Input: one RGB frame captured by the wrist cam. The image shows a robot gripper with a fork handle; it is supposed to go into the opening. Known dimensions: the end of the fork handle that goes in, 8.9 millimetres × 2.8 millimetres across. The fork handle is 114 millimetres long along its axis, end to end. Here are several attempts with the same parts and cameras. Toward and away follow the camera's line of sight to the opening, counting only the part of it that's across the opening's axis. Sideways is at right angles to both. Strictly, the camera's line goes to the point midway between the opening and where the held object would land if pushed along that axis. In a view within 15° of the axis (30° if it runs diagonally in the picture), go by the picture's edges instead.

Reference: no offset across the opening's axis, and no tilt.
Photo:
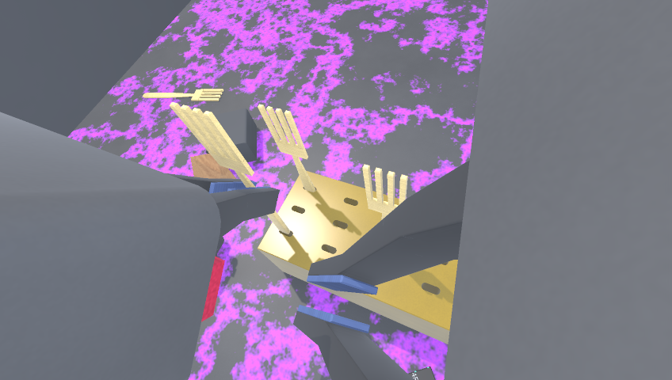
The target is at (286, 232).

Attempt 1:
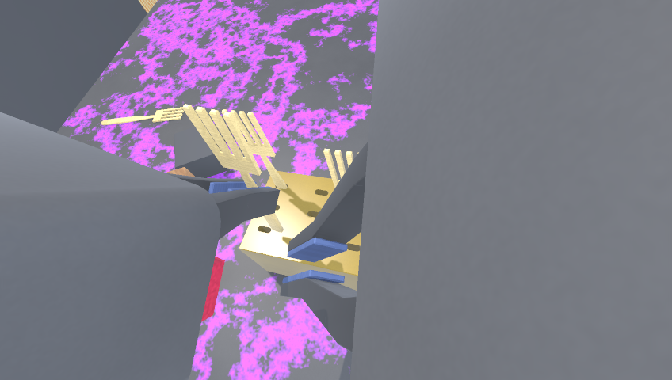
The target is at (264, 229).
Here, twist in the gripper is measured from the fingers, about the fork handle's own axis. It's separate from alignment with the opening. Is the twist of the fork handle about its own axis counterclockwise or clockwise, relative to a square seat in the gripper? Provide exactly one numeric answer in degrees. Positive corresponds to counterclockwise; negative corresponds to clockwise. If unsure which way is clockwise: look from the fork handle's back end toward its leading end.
8
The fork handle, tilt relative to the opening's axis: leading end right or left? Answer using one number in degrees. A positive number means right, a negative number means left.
-3
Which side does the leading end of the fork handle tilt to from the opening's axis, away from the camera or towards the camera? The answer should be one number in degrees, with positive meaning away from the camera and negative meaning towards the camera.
5
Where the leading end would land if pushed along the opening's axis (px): (281, 234)
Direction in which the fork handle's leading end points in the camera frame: [0.06, 0.49, 0.87]
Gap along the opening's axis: 6.9 mm

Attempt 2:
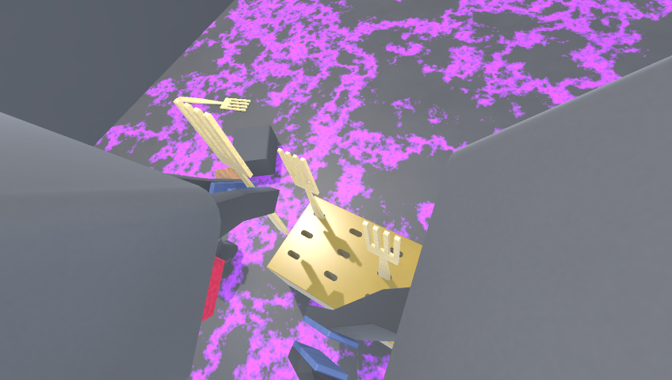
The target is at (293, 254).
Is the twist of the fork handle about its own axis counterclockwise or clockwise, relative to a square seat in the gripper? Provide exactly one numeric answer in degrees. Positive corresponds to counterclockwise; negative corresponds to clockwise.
-9
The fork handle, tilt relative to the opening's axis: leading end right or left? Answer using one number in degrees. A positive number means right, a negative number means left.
0
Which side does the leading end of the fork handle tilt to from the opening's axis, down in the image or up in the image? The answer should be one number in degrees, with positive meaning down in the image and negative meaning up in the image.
0
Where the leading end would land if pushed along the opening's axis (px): (296, 246)
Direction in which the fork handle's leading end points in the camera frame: [0.15, 0.51, 0.85]
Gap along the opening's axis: 26.5 mm

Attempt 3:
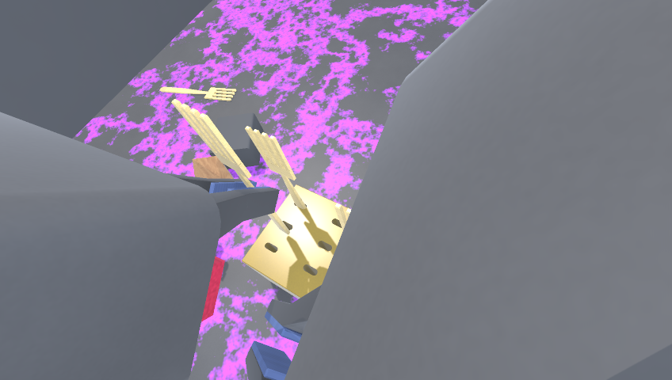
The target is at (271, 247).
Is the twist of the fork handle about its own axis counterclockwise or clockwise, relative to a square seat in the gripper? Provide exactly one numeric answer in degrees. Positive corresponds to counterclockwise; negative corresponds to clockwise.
-11
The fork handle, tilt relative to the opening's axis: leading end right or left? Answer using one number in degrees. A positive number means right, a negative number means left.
0
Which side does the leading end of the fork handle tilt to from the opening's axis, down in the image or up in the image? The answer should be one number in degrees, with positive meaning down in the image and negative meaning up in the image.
0
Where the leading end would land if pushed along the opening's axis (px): (288, 235)
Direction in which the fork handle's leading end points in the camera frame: [0.16, 0.50, 0.85]
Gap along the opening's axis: 5.0 mm

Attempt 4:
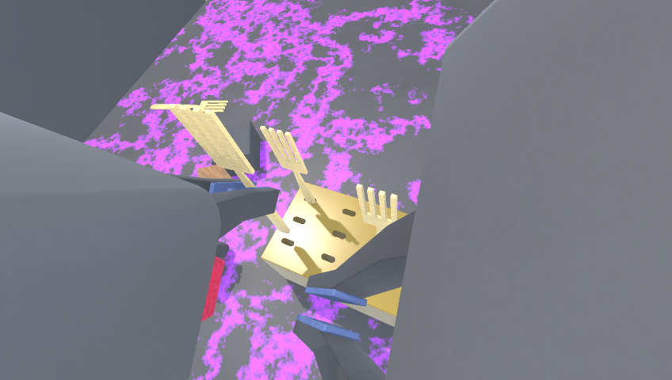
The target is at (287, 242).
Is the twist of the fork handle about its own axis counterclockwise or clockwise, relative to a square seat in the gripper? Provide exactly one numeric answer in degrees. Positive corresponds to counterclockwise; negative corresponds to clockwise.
5
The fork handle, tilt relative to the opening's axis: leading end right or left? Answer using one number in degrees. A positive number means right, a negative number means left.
-1
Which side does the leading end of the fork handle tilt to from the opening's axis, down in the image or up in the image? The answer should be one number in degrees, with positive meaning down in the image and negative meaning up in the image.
0
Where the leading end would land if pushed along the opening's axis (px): (292, 239)
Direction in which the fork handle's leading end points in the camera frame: [0.16, 0.50, 0.85]
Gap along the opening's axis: 14.0 mm

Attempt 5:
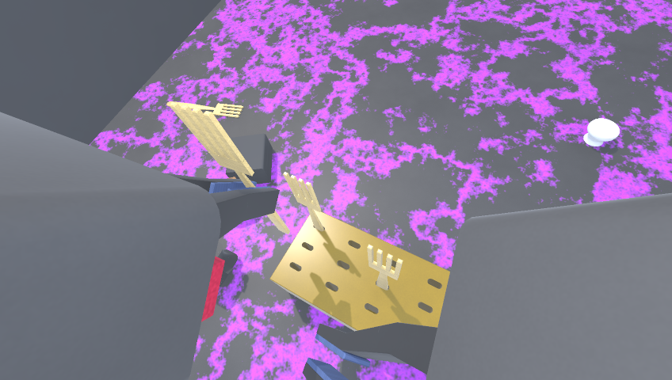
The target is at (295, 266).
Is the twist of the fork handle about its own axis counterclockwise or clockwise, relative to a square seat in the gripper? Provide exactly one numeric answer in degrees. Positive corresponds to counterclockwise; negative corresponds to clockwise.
0
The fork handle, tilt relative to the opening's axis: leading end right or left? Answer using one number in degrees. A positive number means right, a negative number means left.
2
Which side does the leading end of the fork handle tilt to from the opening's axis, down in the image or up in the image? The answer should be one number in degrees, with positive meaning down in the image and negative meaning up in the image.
2
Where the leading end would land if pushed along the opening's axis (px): (299, 250)
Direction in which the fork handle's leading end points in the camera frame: [0.16, 0.50, 0.85]
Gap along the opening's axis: 41.3 mm
